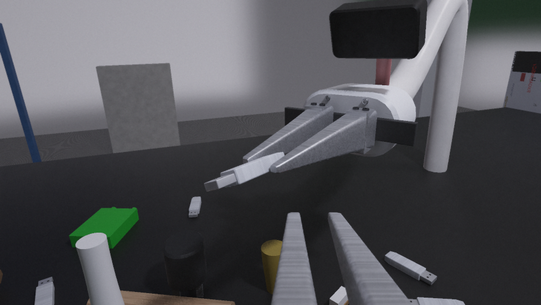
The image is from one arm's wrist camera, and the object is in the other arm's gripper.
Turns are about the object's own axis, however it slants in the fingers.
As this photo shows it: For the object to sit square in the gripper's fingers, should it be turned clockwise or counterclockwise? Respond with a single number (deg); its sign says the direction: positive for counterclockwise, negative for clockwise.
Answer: -24
